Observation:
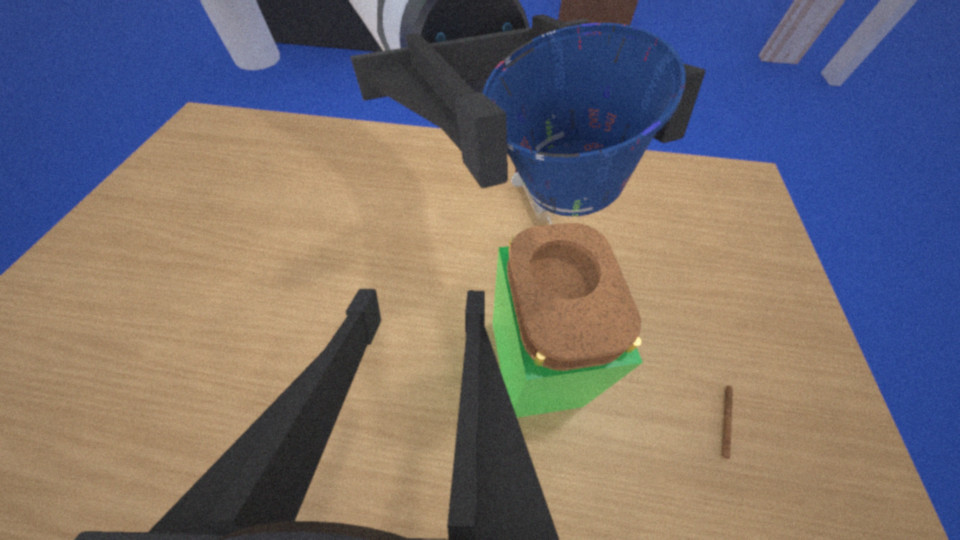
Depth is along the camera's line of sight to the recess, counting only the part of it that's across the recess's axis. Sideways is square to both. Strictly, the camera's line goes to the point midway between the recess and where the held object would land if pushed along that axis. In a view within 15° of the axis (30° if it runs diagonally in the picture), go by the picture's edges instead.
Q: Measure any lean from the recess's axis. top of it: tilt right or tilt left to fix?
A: right
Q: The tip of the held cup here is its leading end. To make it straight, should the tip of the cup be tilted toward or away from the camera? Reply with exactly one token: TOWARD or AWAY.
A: TOWARD
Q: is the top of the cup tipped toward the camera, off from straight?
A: yes
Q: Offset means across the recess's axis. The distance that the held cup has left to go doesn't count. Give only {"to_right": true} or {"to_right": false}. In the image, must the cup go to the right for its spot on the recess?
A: {"to_right": true}
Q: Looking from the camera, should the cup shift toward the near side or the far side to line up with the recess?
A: Far side
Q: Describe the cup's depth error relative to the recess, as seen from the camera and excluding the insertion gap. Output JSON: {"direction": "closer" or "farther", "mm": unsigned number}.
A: {"direction": "closer", "mm": 6}
